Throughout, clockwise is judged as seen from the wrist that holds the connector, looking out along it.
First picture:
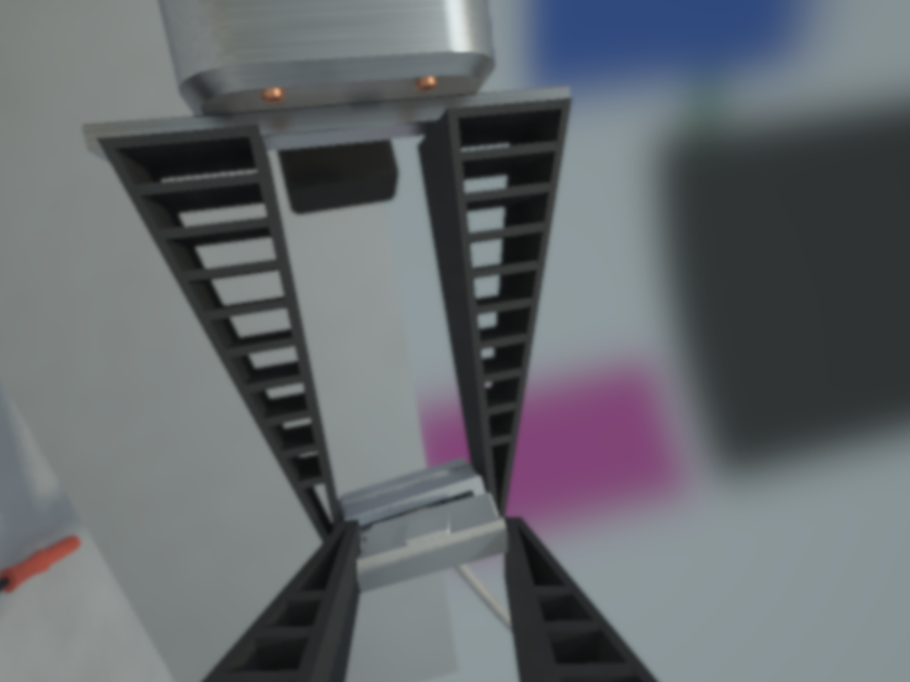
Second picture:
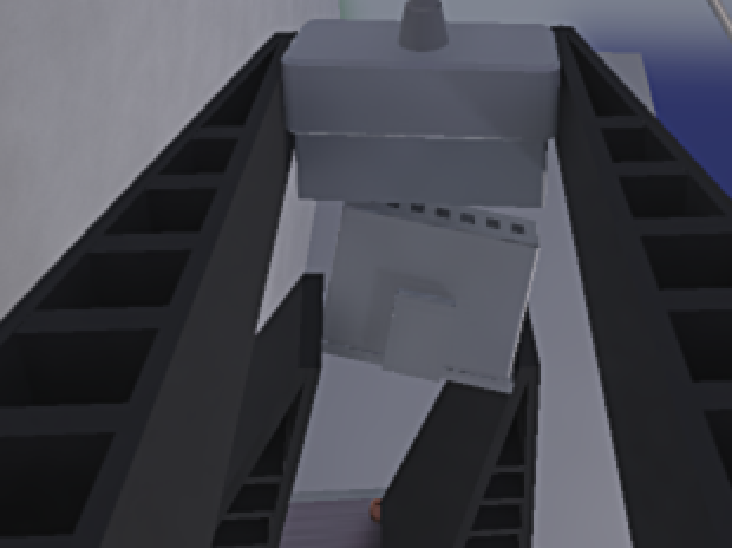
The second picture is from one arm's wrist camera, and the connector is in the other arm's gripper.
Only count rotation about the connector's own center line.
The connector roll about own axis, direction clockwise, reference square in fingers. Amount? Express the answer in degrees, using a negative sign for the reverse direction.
-15

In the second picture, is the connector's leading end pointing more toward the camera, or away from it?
Toward

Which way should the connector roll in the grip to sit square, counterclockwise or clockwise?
Clockwise

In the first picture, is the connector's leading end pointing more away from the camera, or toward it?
Away
